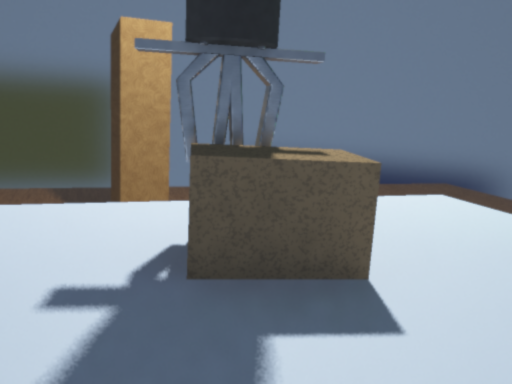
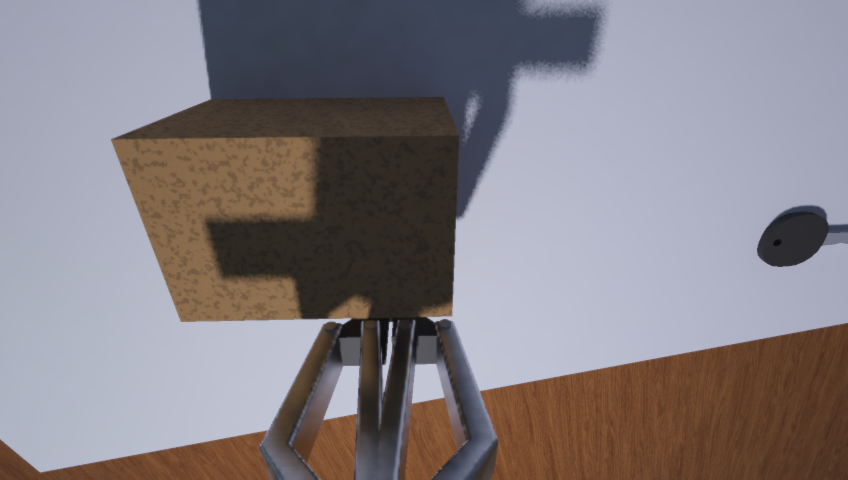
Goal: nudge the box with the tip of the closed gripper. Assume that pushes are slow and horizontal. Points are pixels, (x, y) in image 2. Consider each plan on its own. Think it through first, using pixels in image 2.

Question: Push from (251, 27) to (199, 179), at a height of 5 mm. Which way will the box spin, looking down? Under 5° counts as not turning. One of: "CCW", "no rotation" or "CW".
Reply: Center of mass: (323, 200)
Looking along the push, its line passes 48 mm right of the center of mass.
Pushing on the right turns it counterclockwise.
Answer: CCW

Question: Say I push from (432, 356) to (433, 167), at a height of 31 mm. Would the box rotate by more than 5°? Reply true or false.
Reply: Center of mass: (323, 200)
Looking along the push, its line passes 40 mm right of the center of mass.
Pushing on the right turns it counterclockwise.
Answer: true

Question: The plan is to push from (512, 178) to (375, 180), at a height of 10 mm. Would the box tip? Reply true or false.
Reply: Center of mass: (323, 200)
The push is 10 mm up, and the edge of the base is 45 mm past the center of mass.
Tipping takes table friction over about 4.5, and most tables have less.
Answer: false
